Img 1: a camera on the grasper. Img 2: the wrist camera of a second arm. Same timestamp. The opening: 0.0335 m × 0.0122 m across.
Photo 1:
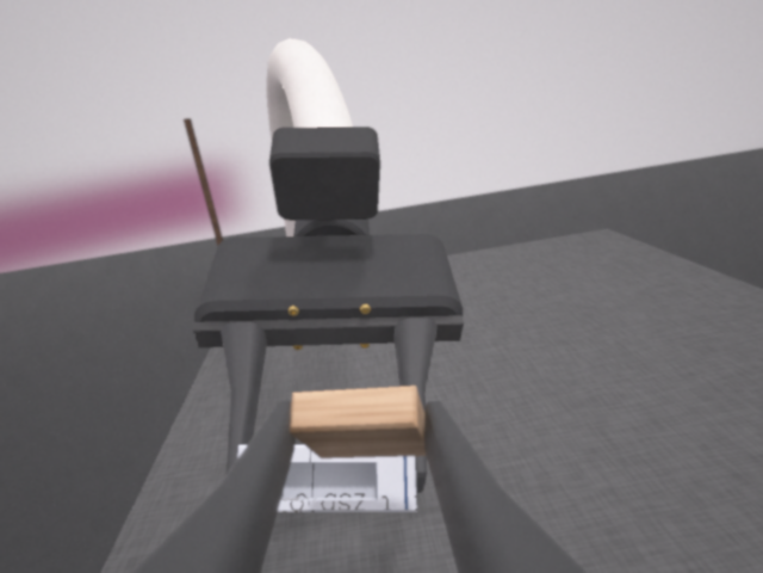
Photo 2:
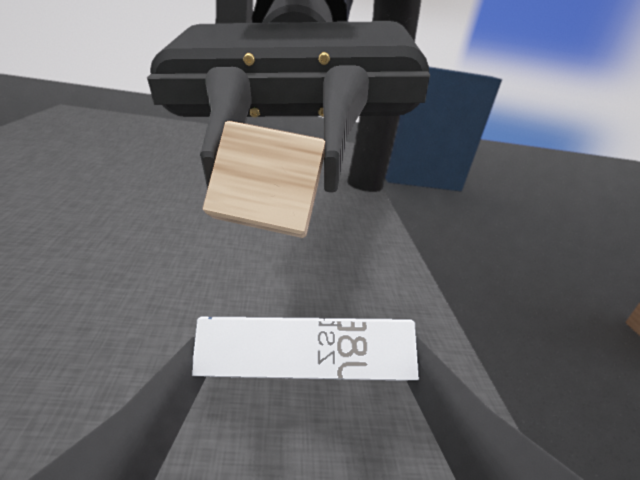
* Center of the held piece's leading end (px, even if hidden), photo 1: (374, 440)
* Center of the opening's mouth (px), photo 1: (328, 480)
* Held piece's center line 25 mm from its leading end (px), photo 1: (355, 414)
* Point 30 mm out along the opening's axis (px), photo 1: (321, 486)
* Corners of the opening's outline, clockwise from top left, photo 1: (280, 461), (377, 461), (377, 500), (278, 500)
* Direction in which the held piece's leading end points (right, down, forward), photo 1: [0.21, 0.52, 0.83]
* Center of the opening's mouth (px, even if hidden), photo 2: (303, 324)
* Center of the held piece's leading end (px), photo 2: (255, 226)
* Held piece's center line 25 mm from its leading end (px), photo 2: (274, 149)
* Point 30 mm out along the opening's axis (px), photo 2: (304, 234)
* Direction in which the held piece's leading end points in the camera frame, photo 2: [-0.22, 0.97, -0.10]
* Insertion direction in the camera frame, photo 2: [-0.02, 0.94, -0.33]
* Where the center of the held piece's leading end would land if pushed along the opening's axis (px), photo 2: (249, 317)
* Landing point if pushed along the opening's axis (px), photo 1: (371, 443)
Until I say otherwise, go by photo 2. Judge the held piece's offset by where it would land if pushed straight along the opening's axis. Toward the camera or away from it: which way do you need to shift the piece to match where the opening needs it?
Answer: Away
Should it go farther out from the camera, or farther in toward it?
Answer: Farther out from the camera, 10.5 mm.
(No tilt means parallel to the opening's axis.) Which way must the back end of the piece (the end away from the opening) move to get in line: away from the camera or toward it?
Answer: Away from the camera
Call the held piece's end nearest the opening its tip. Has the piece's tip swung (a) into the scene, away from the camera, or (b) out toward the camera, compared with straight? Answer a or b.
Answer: a
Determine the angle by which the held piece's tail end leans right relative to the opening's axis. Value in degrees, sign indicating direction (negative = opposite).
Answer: 11
